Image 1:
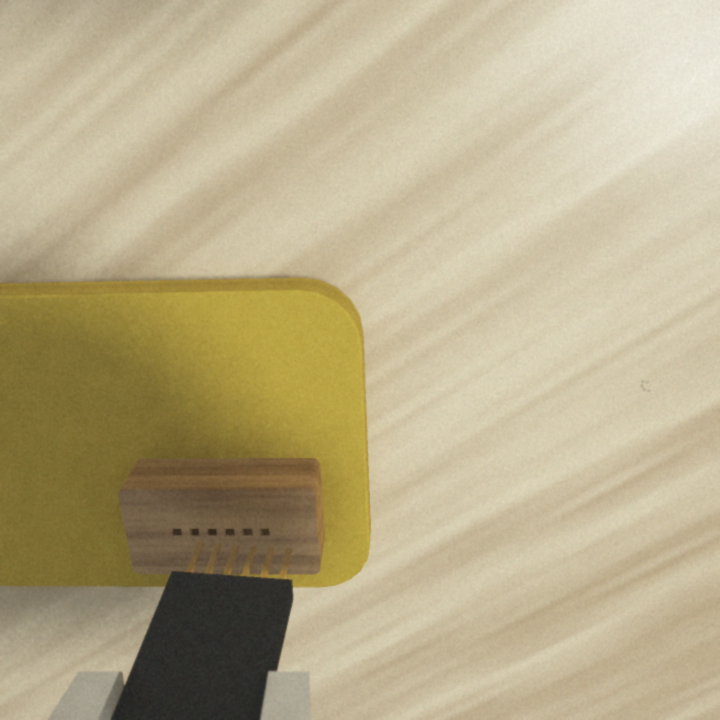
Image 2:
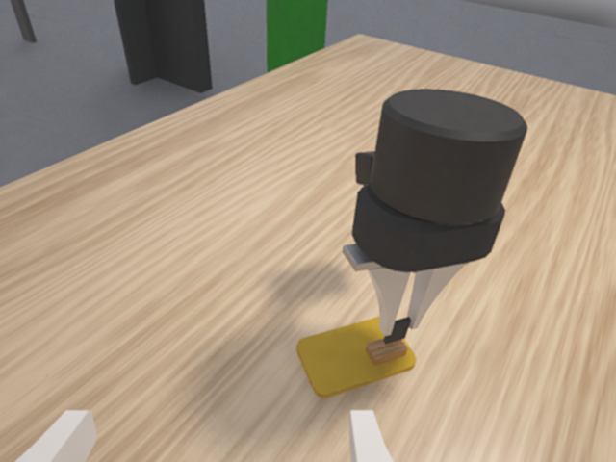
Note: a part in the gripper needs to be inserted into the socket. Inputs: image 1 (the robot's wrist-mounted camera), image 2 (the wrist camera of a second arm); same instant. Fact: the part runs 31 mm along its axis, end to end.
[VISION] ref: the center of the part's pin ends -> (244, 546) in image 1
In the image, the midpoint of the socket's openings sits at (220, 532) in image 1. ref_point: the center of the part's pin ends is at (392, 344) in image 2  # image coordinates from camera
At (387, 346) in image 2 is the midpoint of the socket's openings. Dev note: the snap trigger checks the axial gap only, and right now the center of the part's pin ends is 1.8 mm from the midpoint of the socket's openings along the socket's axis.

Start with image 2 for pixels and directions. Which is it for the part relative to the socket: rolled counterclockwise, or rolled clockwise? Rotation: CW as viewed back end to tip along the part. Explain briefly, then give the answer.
Across its tip, its midline runs from (384, 346) to (400, 342)
Matched to the socket, that would run from (384, 347) to (400, 341)
So it's rolled about 2° clockwise
=> Clockwise
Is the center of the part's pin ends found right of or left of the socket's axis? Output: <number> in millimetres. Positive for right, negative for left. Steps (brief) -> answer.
Tip at (392, 344), socket at (387, 346)
Gap along the axis ≈ 1.8 mm
Pushed straight in, it lands at (392, 346)
Its miss has a component of 4.7 px right
Scale that way ≈ 1.38 px/mm
Offset = 4.7 / 1.38 = 3.4 mm
=> 3.4
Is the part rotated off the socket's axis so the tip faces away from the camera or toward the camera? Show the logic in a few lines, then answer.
If it were straight, the part would be seen about 39° from end-on
It's seen about 33° from end-on
Its back end leans 39 - 33 = 6° toward the camera, so its tip points away from the camera
=> Away
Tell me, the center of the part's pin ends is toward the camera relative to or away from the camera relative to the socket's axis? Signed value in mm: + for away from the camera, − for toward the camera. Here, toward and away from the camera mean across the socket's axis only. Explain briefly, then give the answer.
Image 2: tip at (392, 344), socket at (387, 346)
Image 1: tip at (244, 546), socket at (220, 532)
Let g be the gap along the axis, d the offset away from image 2's camera, and s the offset to the right in image 2
s ≈ 3.4 mm
In image 2 it looks 2.4 mm out along the axis: 0.62 g + 0.78 d - 0.01 s = 2.4
In image 1 it looks 0.9 mm out along the axis: 0.63 g - 0.73 d + 0.27 s = 0.9
Solving: g = 1.9 mm, d = 1.6 mm
=> 1.6
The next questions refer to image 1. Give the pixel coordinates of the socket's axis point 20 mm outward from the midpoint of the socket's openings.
(186, 636)
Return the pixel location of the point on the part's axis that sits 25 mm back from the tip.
(195, 701)
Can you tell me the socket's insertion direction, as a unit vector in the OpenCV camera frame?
[0.05, -0.43, 0.90]
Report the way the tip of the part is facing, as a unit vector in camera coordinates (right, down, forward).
[0.10, -0.51, 0.85]
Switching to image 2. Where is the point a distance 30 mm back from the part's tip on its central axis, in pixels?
(399, 322)
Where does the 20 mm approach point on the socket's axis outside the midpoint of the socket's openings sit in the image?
(391, 329)
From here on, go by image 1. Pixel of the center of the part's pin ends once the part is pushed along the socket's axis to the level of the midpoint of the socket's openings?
(247, 538)
